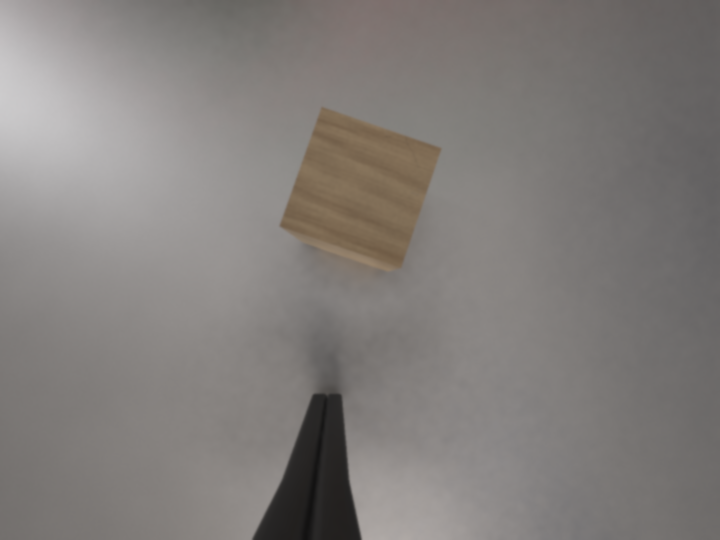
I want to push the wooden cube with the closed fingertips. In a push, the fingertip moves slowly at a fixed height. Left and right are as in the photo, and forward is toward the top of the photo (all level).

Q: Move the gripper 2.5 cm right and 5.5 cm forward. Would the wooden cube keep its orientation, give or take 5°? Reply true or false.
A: false

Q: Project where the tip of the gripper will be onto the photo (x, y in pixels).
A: (398, 243)

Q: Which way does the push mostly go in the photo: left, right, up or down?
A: up

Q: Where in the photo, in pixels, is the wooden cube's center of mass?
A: (360, 203)

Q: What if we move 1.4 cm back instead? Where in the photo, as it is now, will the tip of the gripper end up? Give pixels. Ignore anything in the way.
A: (327, 441)

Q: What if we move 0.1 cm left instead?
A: (323, 399)

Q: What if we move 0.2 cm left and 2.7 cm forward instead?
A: (323, 321)
